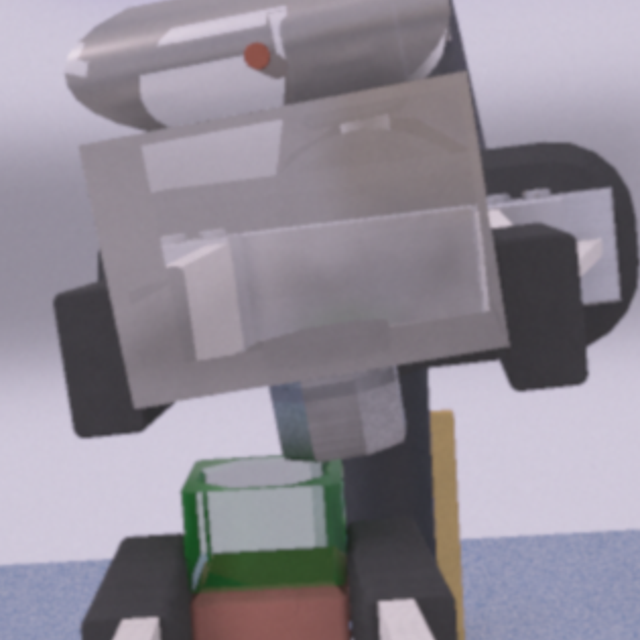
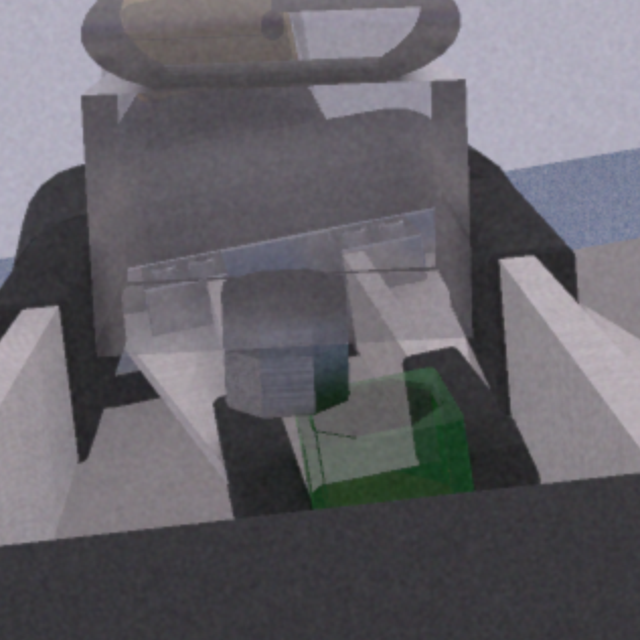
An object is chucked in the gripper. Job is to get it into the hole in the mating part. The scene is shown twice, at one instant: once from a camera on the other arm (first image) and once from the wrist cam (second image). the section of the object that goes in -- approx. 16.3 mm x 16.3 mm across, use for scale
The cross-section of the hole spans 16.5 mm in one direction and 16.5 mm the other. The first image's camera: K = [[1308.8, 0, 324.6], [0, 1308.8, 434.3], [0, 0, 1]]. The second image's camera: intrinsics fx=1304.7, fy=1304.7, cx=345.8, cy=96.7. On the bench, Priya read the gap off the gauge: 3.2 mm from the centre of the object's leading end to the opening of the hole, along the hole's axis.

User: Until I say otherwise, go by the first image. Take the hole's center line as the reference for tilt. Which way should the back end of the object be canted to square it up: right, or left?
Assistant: It should be canted right.
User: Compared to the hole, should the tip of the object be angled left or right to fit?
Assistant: Left.
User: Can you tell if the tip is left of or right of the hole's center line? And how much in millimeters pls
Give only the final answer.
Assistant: Right, 11 mm
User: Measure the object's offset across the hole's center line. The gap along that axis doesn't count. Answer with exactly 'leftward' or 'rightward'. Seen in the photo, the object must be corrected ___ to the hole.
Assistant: leftward
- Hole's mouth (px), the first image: [264, 471]
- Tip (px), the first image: [345, 445]
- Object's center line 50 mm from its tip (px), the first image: [275, 59]
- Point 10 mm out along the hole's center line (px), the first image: [259, 397]
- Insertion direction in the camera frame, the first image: [0.06, 0.98, 0.19]
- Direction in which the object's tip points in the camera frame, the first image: [0.18, 0.96, 0.20]
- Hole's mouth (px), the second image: [374, 406]
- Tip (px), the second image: [288, 396]
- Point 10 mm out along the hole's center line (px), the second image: [362, 335]
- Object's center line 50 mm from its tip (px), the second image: [272, 22]
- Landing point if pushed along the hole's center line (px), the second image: [291, 418]
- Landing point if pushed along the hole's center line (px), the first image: [347, 468]
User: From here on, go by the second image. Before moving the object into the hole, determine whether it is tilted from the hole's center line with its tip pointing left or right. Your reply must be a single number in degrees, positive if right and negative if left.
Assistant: -7
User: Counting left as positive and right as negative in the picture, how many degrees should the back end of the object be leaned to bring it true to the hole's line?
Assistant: 7°
